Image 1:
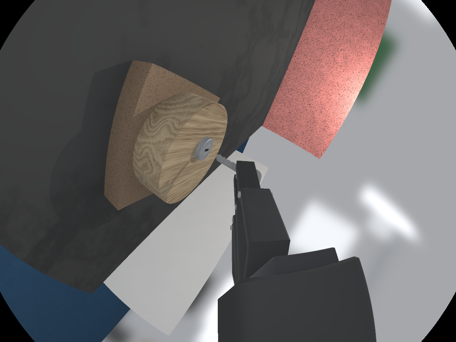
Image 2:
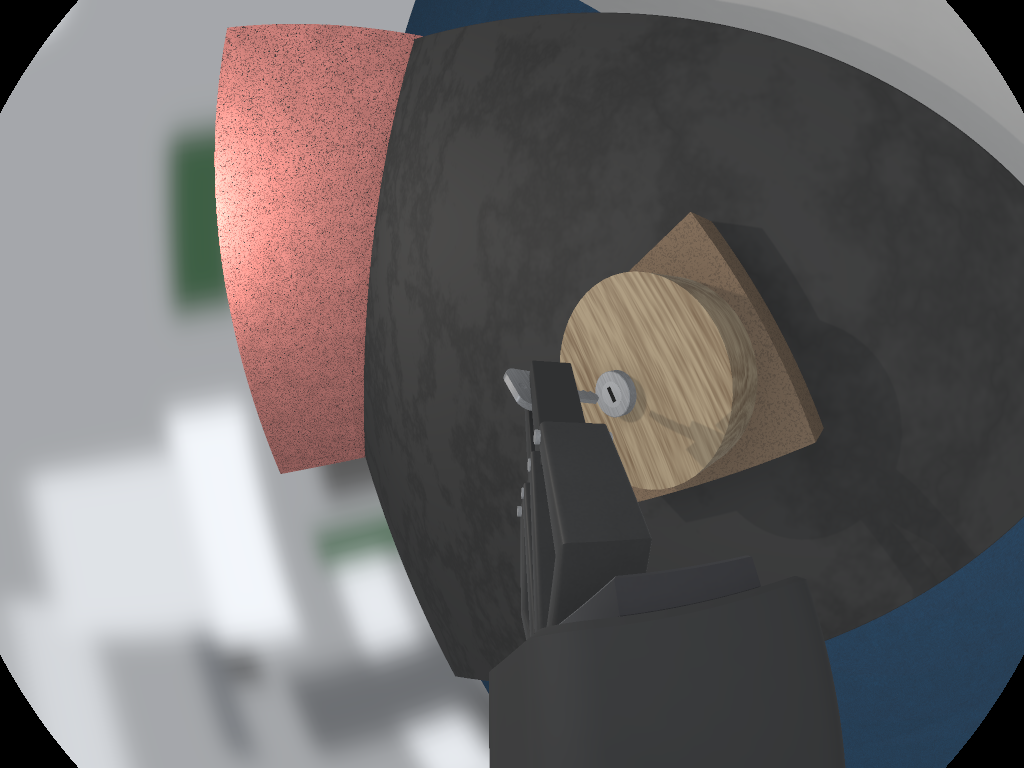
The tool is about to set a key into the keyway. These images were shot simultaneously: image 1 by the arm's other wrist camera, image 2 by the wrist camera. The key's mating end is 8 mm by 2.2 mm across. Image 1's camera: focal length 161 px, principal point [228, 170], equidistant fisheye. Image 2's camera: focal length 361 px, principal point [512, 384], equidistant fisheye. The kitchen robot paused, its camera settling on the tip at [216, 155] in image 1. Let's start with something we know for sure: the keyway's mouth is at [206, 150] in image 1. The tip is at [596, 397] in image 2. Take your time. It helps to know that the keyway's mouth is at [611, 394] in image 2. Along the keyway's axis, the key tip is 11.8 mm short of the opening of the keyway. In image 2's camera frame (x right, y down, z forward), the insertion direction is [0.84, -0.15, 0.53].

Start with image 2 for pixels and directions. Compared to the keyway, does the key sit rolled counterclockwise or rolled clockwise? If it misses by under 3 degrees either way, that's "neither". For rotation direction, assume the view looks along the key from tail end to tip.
Counterclockwise
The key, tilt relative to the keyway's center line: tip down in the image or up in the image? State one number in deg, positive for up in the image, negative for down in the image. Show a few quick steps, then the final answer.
Tip at [596, 397]
50 mm back along its center line: [514, 387]
If it were straight, that would be at [515, 417]
The difference has a component of 28.9 px up in the image
At about 2.33 px/mm, that's 28.9 / 2.33 = 12.4 mm
Its tail end leans asin(12.4 / 50) = 14° that way, so its tip points down in the image
Answer: -14
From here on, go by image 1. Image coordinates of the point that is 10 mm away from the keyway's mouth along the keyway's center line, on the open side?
[214, 154]
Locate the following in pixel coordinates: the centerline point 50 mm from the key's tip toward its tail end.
[258, 181]
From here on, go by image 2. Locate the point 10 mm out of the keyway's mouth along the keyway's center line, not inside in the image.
[598, 397]
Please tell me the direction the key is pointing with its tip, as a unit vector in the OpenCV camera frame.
[0.85, 0.11, 0.52]
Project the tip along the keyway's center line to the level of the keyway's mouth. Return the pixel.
[612, 393]
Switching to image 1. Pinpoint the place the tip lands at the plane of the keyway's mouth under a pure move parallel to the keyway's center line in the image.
[206, 150]
